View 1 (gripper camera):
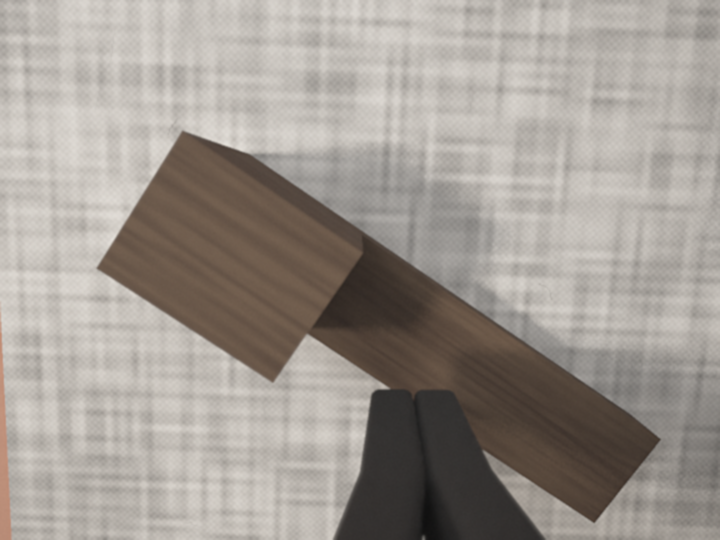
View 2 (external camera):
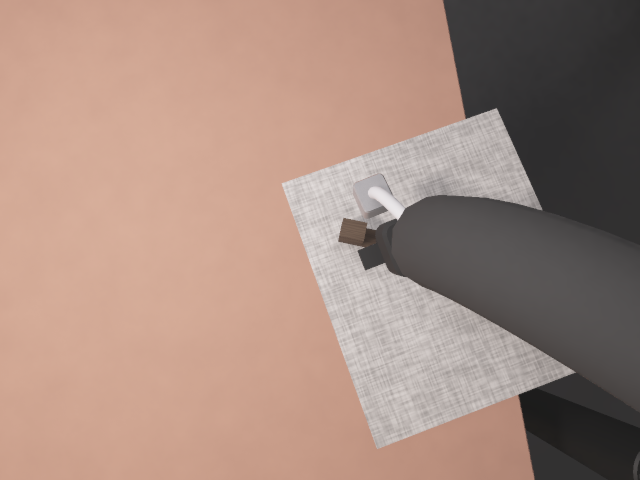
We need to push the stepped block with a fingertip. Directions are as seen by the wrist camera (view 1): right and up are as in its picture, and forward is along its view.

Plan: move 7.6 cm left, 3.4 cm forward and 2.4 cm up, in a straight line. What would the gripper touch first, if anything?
The stepped block
